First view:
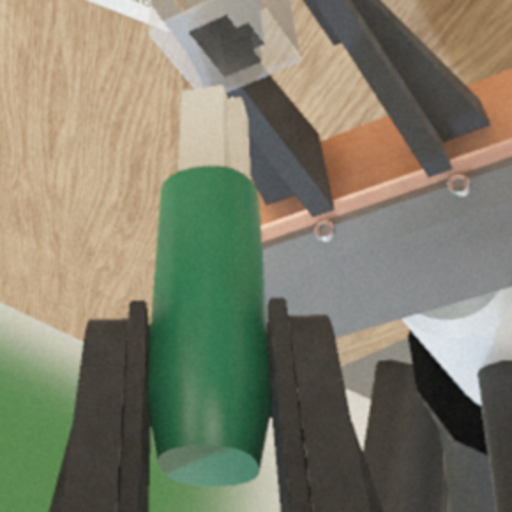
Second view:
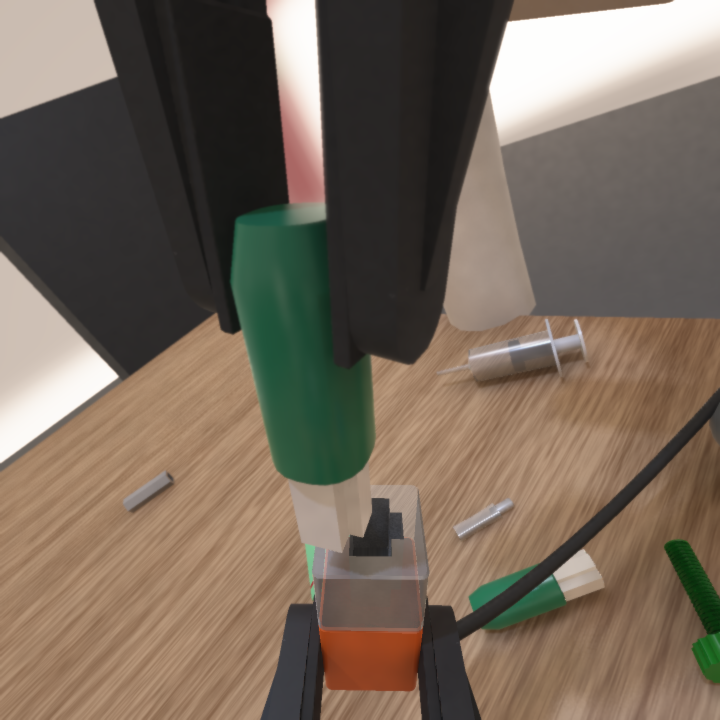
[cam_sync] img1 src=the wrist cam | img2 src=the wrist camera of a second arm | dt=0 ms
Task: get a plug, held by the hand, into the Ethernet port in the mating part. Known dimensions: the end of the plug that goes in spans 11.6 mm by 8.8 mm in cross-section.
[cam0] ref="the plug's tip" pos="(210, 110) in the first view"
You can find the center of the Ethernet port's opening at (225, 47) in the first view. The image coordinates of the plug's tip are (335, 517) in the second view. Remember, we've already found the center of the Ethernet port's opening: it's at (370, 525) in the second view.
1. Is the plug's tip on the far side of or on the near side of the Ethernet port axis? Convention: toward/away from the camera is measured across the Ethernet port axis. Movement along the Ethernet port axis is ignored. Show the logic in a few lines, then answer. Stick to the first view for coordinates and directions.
The first view: leading end at (210, 110), Ethernet port at (225, 47)
The second view: leading end at (335, 517), Ethernet port at (370, 525)
Let g be the gap along the axis, d the offset away from the first view's camera, and s the offset to the right in the first view
s ≈ -3.0 mm
In the first view it looks 9.9 mm out along the axis: 0.7 g + 0.72 d + 0.01 s = 9.9
In the second view it looks 1.1 mm out along the axis: 0.61 g - 0.7 d - 0.36 s = 1.1
Solving: g = 7.5 mm, d = 6.5 mm
Final answer: far side

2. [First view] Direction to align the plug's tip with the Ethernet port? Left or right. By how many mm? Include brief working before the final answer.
Leading end at (210, 110), Ethernet port at (225, 47)
Gap along the axis ≈ 7.5 mm
Pushed straight in, it lands at (209, 76)
Its miss has a component of 18.1 px left
Scale that way ≈ 5.99 px/mm
Offset = 18.1 / 5.99 = 3.0 mm
Final answer: 3.0 mm right

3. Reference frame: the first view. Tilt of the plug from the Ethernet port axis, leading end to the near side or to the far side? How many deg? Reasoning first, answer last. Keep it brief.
Leading end at (210, 110)
30 mm back along its center line: (209, 301)
If it were straight, that would be at (219, 297)
The difference has a component of 3.5 px to the far side
At about 4.33 px/mm, that's 3.5 / 4.33 = 0.8 mm
Its tail end leans asin(0.8 / 30) = 2° that way, so its leading end points to the near side
Final answer: 2 degrees to the near side

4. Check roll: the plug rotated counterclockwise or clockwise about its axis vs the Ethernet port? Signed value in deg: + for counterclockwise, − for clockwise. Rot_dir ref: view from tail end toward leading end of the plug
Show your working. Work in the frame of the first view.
Across its leading end, its midline runs from (184, 114) to (237, 107)
Matched to the Ethernet port, that would run from (187, 119) to (234, 102)
So it's rolled about 17° clockwise
Final answer: -17

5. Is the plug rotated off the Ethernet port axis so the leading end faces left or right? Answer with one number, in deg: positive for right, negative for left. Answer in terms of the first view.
2

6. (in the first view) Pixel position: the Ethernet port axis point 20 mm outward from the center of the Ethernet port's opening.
(233, 147)

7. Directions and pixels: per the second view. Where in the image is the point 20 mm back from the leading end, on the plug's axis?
(321, 420)

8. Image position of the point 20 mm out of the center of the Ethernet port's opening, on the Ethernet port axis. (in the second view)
(370, 440)

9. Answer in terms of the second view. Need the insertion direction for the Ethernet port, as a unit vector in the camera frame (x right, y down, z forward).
[0.01, 0.86, 0.51]

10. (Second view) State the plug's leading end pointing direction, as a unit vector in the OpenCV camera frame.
[0.06, 0.86, 0.51]

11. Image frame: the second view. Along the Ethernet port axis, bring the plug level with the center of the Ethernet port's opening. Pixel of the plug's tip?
(337, 547)

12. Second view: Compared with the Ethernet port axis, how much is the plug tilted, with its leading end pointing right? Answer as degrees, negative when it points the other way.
3
